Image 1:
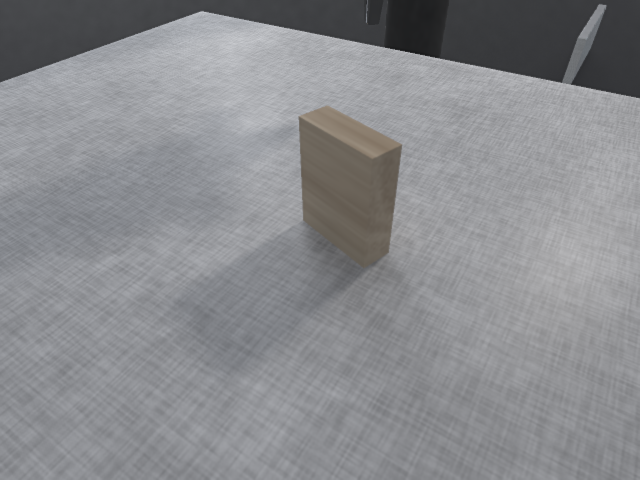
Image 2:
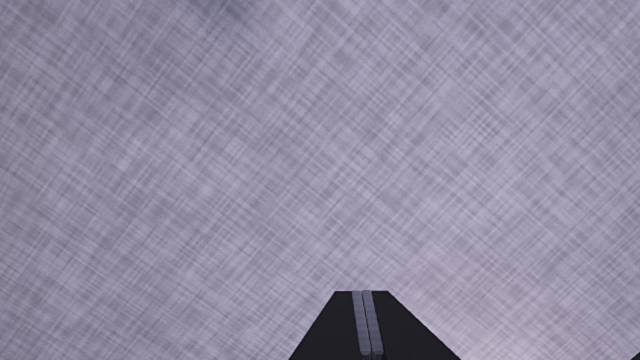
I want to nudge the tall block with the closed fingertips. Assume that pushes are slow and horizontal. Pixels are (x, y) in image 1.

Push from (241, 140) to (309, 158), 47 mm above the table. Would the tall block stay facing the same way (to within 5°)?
Yes.
